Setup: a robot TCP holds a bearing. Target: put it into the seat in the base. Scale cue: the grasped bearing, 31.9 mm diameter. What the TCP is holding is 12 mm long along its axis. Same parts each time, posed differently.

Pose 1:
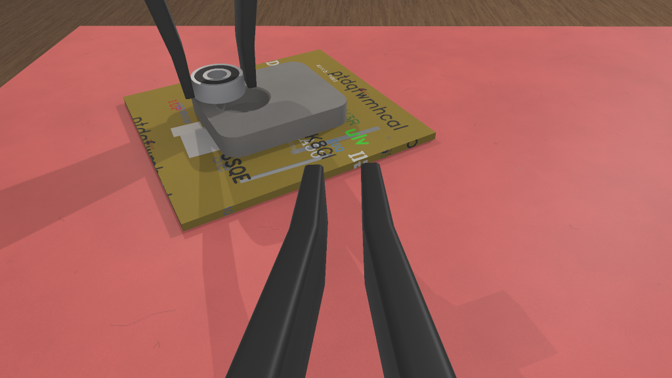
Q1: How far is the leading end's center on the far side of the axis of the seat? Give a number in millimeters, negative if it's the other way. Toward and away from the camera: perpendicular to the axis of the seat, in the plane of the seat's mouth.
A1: 9.2

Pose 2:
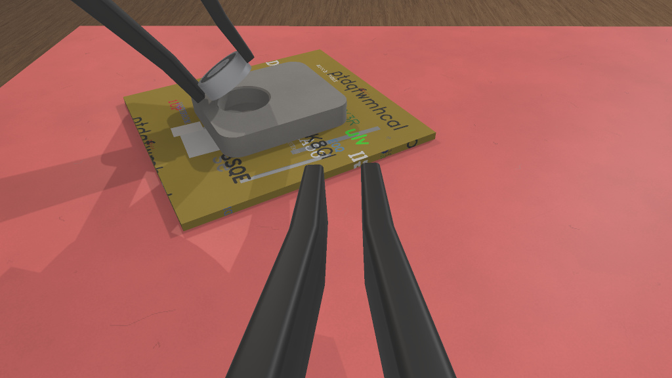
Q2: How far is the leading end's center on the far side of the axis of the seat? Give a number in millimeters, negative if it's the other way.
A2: 1.9

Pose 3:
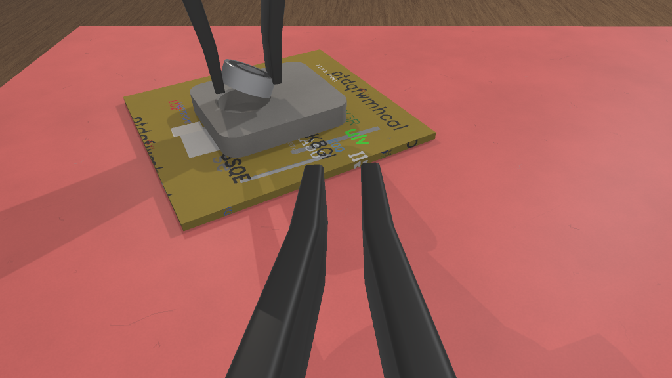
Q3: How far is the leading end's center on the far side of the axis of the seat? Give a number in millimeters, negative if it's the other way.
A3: -4.0

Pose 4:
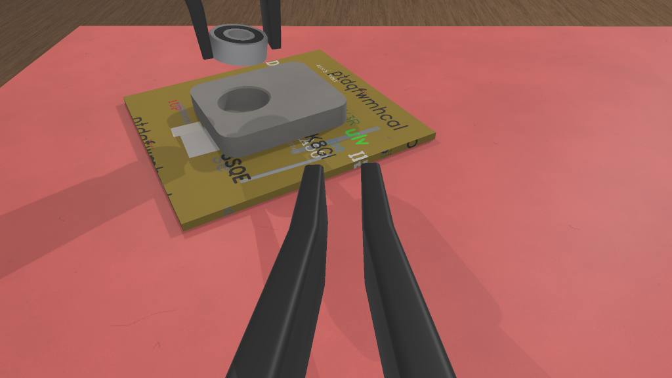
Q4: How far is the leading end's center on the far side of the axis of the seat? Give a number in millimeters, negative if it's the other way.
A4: -5.3
